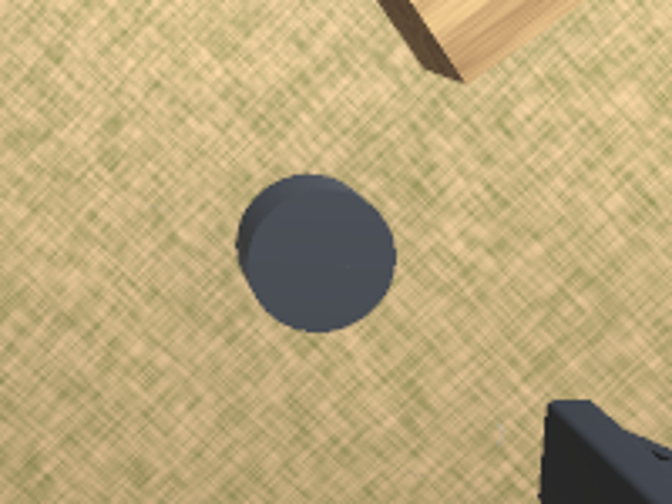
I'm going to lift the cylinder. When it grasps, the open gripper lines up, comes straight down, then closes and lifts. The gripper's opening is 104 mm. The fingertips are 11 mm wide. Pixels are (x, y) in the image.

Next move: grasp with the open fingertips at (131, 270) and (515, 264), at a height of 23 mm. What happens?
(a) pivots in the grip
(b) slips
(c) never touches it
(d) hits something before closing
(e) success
c
